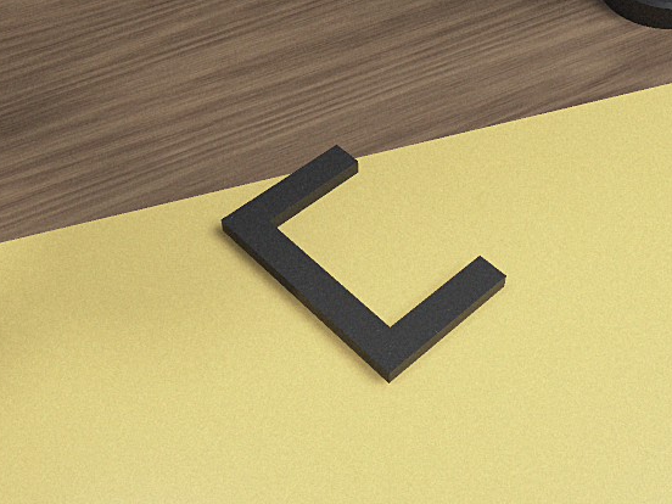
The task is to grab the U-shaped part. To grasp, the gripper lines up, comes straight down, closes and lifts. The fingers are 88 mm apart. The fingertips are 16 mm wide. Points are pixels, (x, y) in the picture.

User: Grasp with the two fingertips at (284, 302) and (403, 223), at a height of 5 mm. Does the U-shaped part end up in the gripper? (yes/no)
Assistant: yes
